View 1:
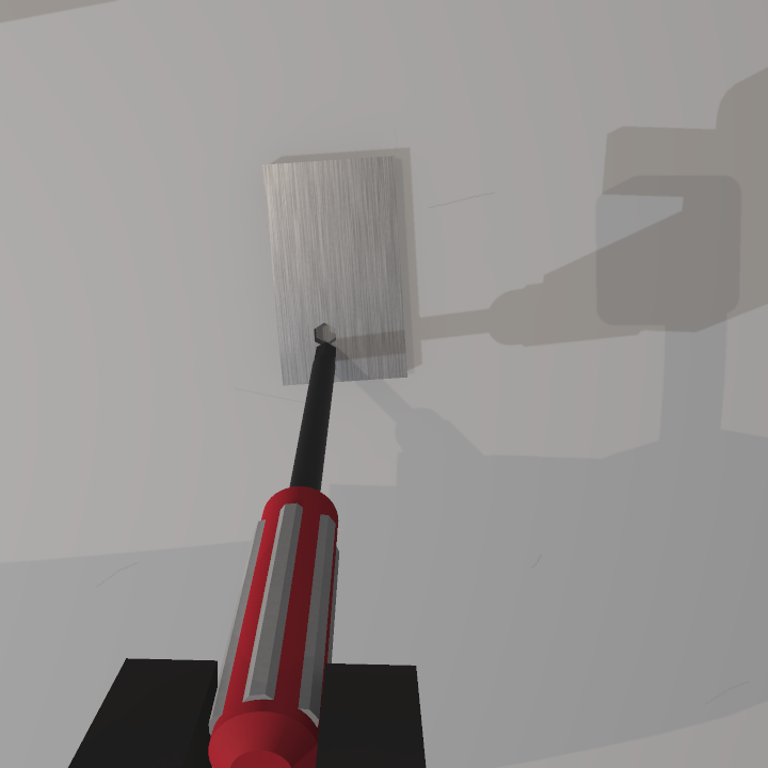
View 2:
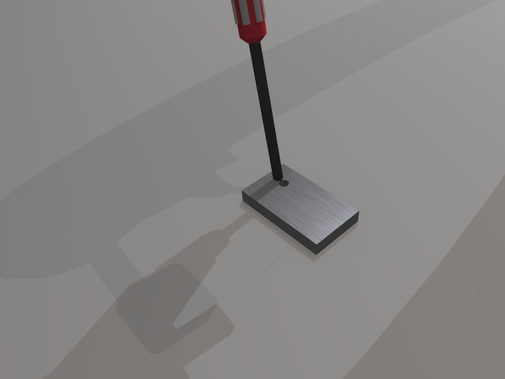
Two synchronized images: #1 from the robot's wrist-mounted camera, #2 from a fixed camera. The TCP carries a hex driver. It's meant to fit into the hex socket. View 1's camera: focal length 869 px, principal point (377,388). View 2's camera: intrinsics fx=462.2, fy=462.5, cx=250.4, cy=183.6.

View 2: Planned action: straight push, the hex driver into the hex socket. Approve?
Not yet. Swing the hex driver's rear end 6.6 degrees right and 8.8 degrees towards the camera, pivoting on its tip. Twist it 5.6 degrees counterclockwise, as seen from its rear end. Shift the hex driver 0.0031 m right and 0.0033 m towards the camera. Then guide it straight in.
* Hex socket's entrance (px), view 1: (325,334)
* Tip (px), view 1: (326,351)
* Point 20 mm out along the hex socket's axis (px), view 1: (320,347)
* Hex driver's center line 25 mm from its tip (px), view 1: (320,388)
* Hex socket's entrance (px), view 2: (283,183)
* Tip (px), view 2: (278,178)
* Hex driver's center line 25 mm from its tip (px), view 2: (271,141)
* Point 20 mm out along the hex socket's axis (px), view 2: (283,156)
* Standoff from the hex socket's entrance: 0.0006 m
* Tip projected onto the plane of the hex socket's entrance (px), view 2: (278,179)
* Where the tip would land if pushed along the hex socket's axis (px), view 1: (326,351)
